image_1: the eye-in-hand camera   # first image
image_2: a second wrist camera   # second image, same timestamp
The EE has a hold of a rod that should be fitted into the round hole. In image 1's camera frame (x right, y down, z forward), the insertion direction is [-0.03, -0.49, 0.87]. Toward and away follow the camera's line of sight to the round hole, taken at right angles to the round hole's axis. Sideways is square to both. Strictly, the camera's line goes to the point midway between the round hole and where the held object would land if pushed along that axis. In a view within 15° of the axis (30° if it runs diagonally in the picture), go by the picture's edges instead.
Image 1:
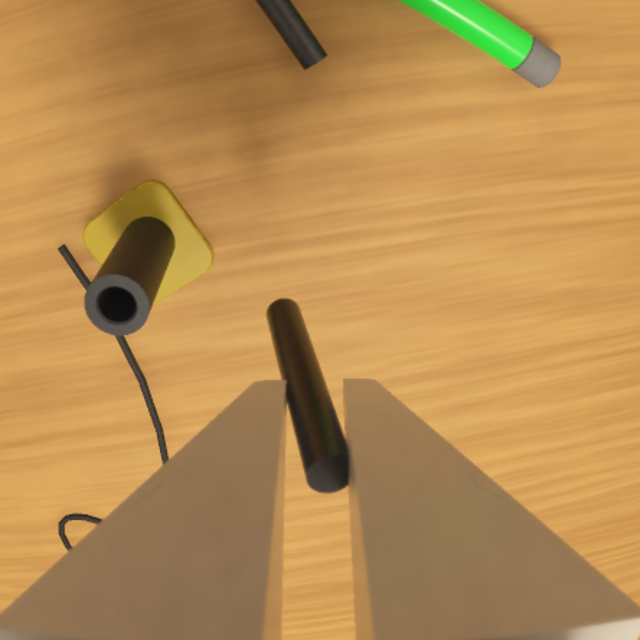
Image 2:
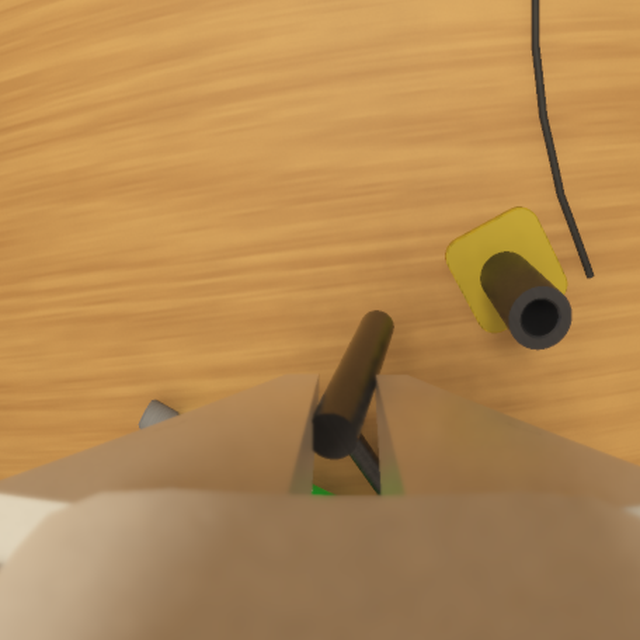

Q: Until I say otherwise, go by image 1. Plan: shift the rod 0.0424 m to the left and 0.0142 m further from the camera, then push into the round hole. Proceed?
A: No. Tilt the rod's rear end 7 degrees to the left, pivoting on its leading end. Then make that move, and push it straight in.
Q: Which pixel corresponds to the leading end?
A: [283, 313]
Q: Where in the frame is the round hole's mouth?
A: [116, 305]
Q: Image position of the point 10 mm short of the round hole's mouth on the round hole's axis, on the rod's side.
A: [107, 323]
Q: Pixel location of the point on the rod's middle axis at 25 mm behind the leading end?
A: [298, 366]
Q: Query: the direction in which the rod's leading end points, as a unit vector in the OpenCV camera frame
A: [-0.16, -0.49, 0.86]
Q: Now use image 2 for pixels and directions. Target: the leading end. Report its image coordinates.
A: [377, 326]
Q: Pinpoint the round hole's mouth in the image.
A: [540, 318]
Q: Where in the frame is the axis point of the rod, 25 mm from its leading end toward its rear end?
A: [362, 361]
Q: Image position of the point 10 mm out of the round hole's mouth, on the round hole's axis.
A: [550, 330]
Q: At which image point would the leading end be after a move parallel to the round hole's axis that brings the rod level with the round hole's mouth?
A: [377, 316]
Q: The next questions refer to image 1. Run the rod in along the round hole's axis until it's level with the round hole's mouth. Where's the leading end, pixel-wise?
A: [283, 298]
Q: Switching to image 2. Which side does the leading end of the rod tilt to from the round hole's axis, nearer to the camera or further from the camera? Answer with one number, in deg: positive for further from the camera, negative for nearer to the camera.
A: 4
